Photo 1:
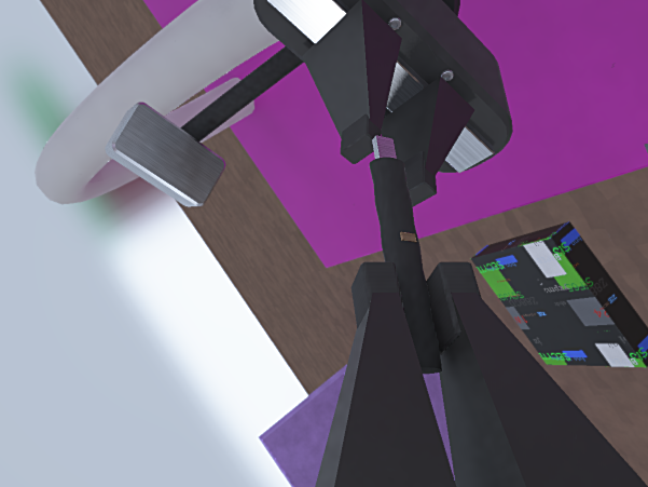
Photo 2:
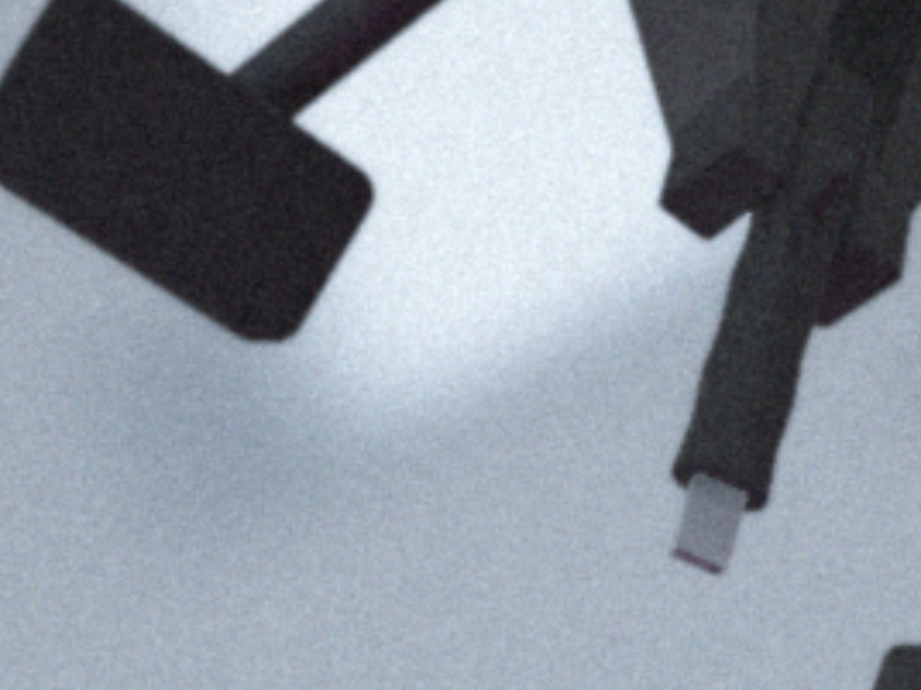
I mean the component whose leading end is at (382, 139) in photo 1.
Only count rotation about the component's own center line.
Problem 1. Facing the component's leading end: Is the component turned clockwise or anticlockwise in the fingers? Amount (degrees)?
17° anticlockwise

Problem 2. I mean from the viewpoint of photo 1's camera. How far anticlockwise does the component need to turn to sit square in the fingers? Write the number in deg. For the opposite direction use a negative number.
17

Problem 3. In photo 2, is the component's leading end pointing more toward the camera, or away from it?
Toward

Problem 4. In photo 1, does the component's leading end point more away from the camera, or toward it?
Away

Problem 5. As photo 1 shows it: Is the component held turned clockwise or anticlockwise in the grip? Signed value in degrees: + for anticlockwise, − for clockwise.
-17

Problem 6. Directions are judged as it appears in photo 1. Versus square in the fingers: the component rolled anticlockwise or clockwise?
Clockwise
